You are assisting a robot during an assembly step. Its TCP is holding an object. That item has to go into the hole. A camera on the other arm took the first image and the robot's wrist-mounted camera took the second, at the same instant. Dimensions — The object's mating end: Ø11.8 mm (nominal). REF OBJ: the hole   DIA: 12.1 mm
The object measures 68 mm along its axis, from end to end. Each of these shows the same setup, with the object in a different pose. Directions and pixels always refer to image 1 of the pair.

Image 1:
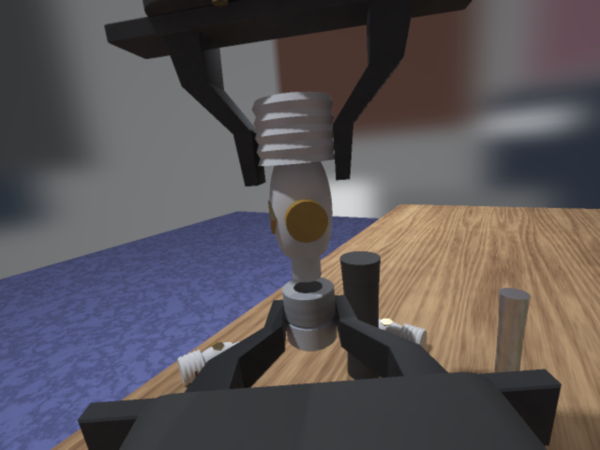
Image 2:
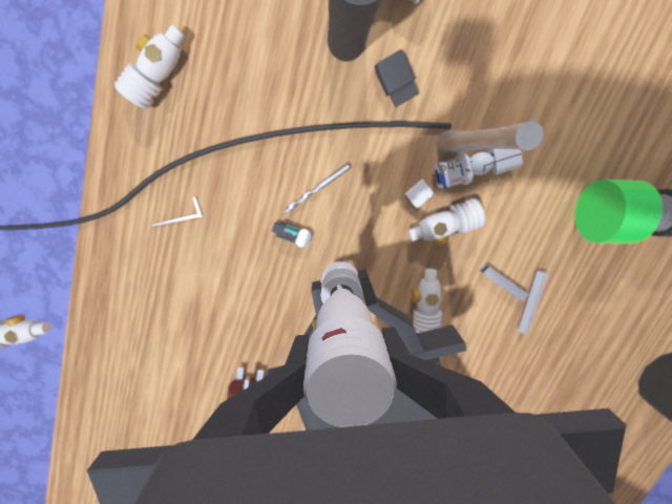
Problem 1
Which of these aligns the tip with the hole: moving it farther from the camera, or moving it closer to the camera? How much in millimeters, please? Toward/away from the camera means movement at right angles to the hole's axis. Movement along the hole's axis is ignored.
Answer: 0 mm
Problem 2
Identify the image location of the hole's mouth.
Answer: [308, 286]
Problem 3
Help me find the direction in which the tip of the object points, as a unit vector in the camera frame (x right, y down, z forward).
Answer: [0.08, 0.97, 0.24]

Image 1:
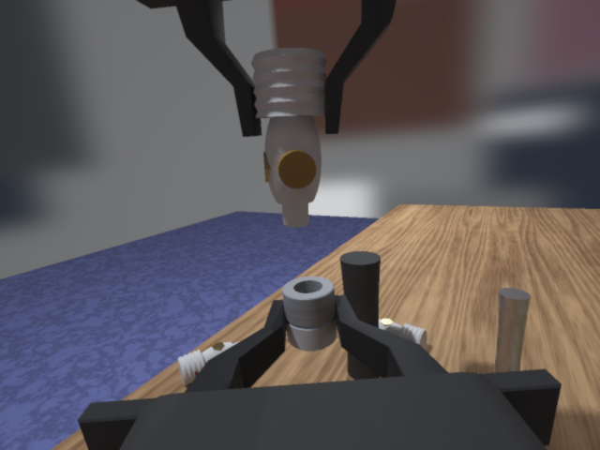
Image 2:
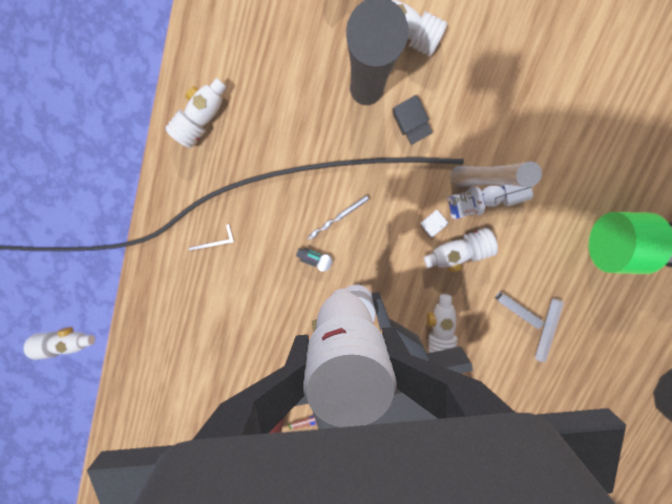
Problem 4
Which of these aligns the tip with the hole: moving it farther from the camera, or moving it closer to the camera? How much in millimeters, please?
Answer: Closer, 19 mm
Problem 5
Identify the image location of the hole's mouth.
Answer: [308, 286]
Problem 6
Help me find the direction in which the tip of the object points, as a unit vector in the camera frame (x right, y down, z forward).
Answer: [0.04, 0.95, 0.32]

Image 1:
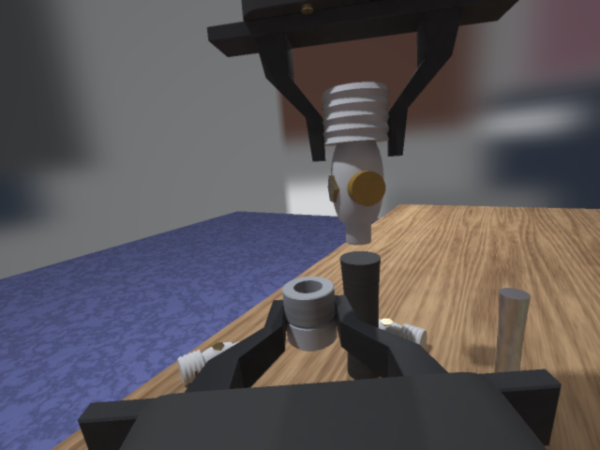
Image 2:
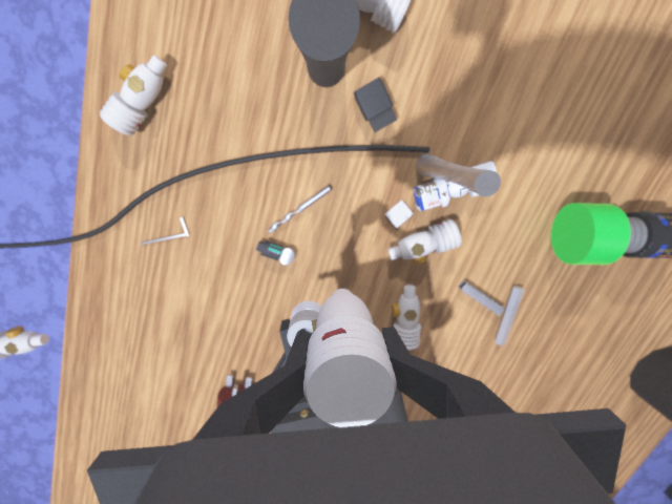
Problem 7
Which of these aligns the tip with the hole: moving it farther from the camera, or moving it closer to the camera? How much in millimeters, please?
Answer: Closer, 25 mm
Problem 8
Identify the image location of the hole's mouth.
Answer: [308, 286]
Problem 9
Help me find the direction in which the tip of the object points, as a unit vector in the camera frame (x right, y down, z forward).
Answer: [0.07, 0.98, 0.20]

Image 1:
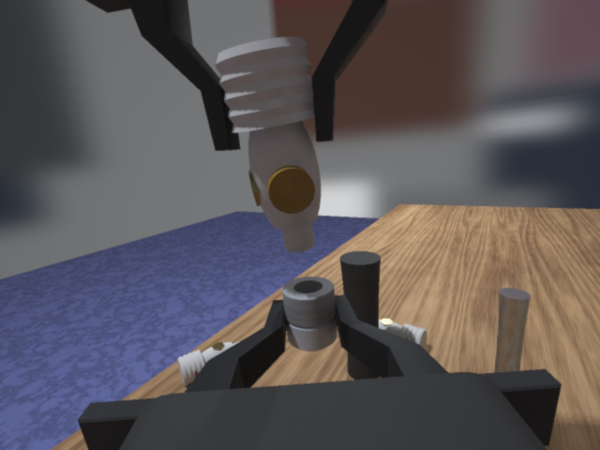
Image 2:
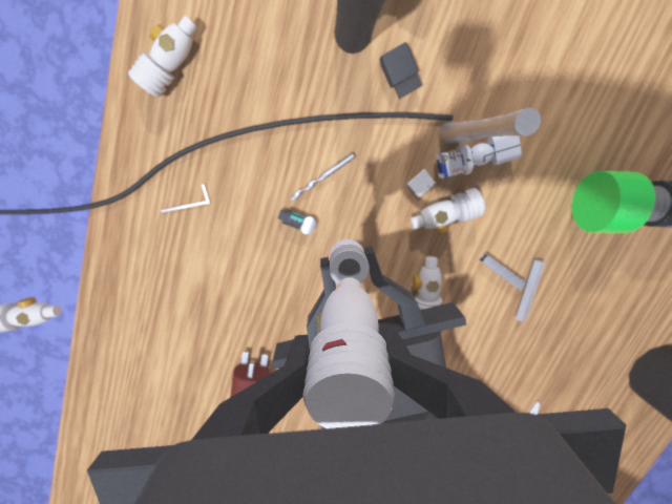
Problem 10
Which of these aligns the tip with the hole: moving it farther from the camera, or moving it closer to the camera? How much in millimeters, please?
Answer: Farther, 2 mm
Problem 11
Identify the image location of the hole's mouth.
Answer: [308, 286]
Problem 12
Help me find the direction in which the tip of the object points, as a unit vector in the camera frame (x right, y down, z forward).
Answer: [0.18, 0.91, 0.38]

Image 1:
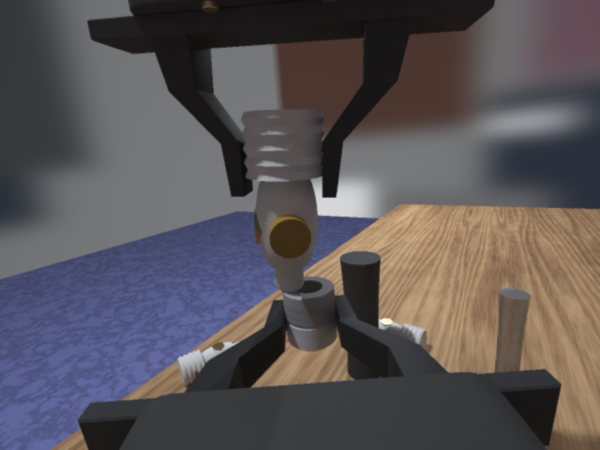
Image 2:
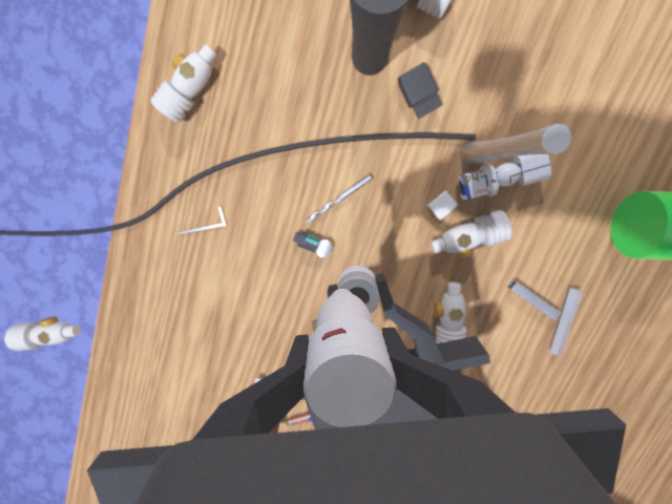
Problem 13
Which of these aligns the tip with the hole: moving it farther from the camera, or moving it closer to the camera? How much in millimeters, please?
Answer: Closer, 2 mm
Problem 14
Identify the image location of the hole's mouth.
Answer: [308, 286]
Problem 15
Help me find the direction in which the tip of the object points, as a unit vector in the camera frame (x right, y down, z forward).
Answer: [0.03, 0.95, 0.31]
